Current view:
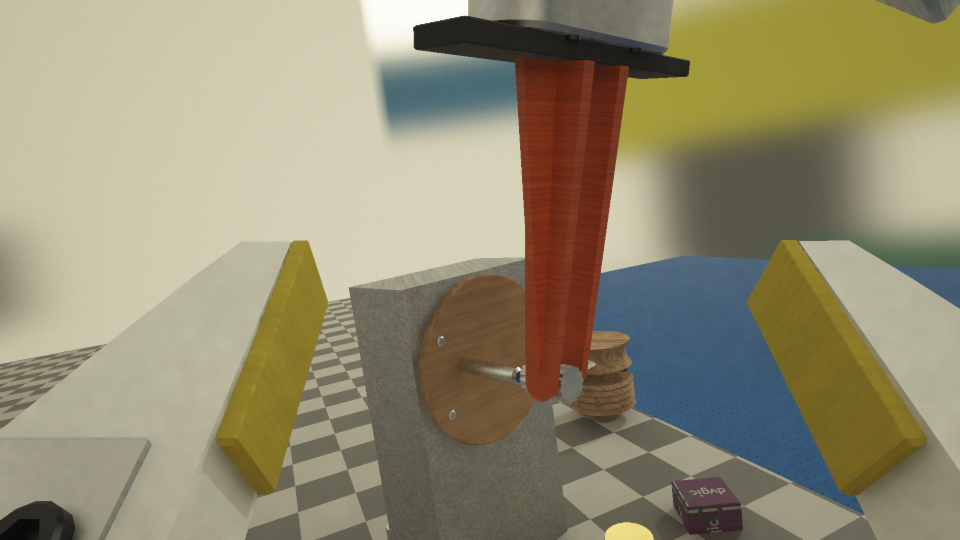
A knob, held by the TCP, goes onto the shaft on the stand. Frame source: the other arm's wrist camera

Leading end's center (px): (531, 376)
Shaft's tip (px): (519, 376)
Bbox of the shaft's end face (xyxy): [515, 370, 523, 382]
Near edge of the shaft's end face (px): (515, 376)
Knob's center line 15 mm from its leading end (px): (560, 382)
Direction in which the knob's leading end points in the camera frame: [-0.67, 0.00, 0.74]
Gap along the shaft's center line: 11 mm
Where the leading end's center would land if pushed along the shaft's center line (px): (511, 372)
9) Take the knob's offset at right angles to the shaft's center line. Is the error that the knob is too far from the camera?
No
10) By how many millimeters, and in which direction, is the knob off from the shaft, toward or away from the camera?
5 mm toward the camera
